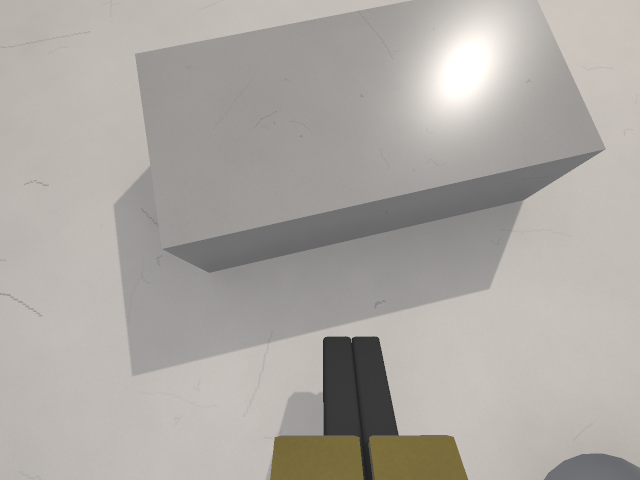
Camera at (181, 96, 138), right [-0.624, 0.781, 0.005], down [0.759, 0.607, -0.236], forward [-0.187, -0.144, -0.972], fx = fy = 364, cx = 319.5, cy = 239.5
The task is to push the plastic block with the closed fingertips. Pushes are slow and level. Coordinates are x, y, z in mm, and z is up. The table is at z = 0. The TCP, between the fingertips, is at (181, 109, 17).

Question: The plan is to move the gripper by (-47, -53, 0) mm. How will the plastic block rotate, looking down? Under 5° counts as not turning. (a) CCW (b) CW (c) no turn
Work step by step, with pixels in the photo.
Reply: The push goes from (349, 355) to (314, 153).
In the photo, it goes mostly up.
The center of mass is at (355, 136). Projected to the push's height, it's at (354, 143).
The push's line passes left of the center of mass.
Pushing up, left of the center of mass, turns it clockwise.
Answer: b

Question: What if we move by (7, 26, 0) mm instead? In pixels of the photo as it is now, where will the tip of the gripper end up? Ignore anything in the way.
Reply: (402, 431)

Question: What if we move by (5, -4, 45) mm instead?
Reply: (336, 376)
